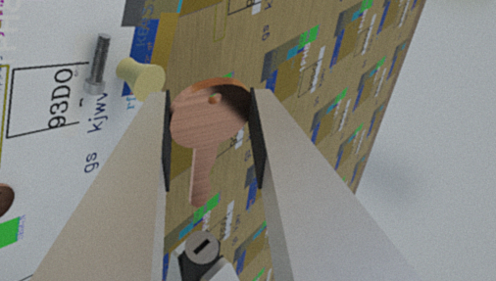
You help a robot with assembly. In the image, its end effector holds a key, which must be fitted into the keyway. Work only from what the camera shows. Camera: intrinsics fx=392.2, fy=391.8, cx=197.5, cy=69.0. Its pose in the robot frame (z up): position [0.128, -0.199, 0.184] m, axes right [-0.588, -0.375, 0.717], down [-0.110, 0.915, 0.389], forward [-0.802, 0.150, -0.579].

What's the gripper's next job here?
Swing the key's back end 3° to the left, pivoting on its tip. Turn it 24° anticlockwise, as seen from its back end. Move the key 1.3 mm to the right and 1.1 mm nearer to the camera. Then push it straight in.
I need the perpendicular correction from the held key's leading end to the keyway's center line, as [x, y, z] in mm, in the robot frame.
[-0.1, 0.1, 1.7]
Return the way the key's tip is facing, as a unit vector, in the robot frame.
[-0.55, 0.83, -0.11]
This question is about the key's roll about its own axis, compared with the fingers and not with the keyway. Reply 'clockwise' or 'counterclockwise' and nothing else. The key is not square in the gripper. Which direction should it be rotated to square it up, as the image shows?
clockwise
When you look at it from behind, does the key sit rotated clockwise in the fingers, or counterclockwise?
counterclockwise
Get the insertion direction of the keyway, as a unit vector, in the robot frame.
[-0.59, 0.81, -0.07]
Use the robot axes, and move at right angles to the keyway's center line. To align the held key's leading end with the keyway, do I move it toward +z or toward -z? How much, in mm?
1.7 mm +z
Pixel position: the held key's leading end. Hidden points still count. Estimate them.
[199, 204]
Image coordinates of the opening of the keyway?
[201, 246]
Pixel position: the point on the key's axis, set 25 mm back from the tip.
[204, 160]
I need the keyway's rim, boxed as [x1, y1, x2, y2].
[192, 238, 210, 255]
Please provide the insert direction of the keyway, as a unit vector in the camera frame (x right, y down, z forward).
[-0.01, 0.78, 0.63]
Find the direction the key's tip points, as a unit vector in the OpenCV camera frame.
[-0.07, 0.78, 0.63]
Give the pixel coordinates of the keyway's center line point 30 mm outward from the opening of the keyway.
[202, 205]
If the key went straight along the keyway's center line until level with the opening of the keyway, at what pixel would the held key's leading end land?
[198, 243]
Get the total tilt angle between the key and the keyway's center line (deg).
3
